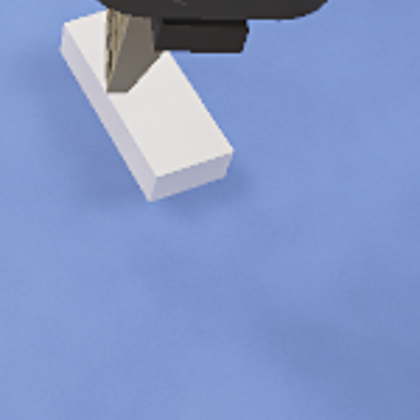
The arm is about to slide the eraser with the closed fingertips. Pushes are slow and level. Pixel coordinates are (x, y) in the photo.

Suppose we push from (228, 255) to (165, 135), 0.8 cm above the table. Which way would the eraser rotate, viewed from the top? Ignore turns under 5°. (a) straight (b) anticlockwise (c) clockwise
a
